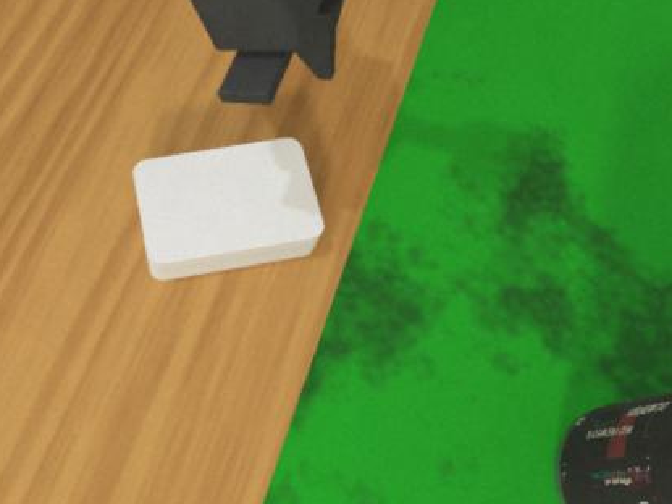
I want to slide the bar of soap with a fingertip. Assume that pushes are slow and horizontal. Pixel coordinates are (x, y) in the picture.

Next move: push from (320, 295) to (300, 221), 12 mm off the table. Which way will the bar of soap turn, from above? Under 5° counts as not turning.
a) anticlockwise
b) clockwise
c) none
a
